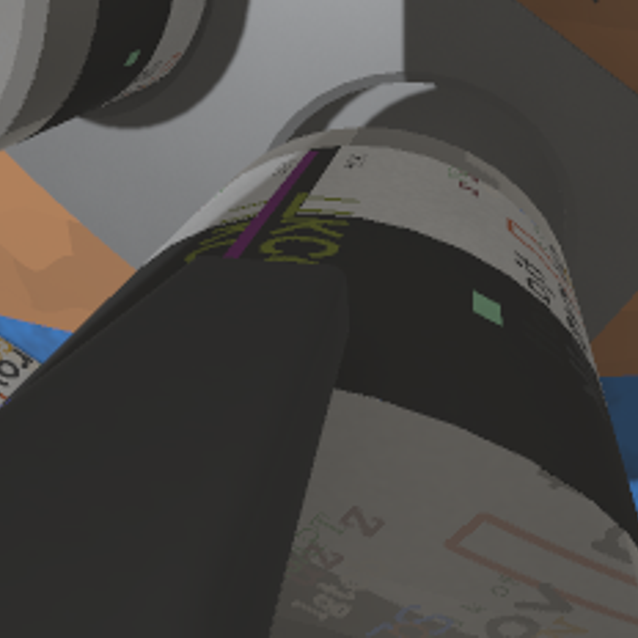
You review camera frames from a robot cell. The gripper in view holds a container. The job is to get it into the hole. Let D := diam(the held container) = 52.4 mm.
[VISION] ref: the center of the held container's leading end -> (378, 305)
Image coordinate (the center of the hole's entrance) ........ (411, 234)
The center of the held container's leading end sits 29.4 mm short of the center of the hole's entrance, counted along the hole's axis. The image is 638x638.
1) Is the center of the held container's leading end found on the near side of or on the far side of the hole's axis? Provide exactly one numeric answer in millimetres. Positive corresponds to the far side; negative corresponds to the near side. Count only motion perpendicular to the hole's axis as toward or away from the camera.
-0.8
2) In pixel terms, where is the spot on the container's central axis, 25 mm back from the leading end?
(350, 409)
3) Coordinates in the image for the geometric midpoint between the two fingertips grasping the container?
(318, 600)
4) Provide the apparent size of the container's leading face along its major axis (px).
347
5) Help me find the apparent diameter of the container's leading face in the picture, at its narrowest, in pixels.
295
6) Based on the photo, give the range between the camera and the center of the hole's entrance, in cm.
13.0 cm
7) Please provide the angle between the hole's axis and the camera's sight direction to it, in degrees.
23
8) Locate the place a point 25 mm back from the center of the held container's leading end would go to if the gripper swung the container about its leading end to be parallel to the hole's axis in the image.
(351, 409)
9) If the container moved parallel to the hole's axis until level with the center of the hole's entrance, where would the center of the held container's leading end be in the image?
(399, 227)
